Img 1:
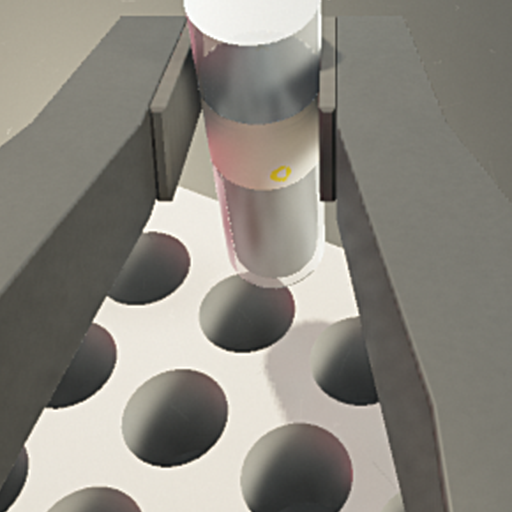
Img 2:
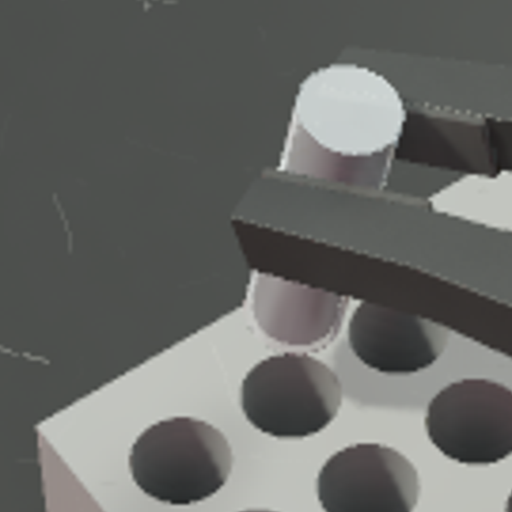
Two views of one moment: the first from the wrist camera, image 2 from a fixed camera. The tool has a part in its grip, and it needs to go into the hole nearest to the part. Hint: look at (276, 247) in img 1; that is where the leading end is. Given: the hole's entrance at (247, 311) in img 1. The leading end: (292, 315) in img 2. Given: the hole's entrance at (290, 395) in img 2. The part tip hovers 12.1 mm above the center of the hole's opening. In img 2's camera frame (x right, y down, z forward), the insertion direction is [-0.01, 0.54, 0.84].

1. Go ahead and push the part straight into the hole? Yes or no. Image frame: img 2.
No. Tilt the part's top 9° to the left and 3° away from the viewer, pivoting on its leading end. Move the part 6 mm toward the viewer. Then push it straight in.
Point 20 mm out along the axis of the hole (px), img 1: (233, 224)
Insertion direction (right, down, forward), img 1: [0.03, 0.77, 0.64]
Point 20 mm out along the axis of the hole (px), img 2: (289, 317)
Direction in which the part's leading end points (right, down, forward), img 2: [-0.17, 0.50, 0.85]
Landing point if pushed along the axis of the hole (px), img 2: (293, 363)
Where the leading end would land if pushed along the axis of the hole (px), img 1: (281, 297)
